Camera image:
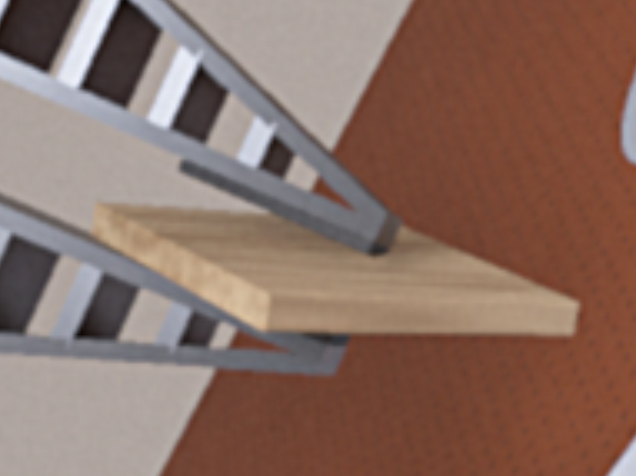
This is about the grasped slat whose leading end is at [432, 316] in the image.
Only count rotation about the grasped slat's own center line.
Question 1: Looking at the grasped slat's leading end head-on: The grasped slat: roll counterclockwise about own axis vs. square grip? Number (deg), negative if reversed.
18

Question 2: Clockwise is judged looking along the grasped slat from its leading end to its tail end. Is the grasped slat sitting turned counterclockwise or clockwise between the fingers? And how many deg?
18 degrees counterclockwise

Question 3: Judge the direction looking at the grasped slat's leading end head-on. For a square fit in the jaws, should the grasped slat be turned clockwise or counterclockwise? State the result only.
clockwise
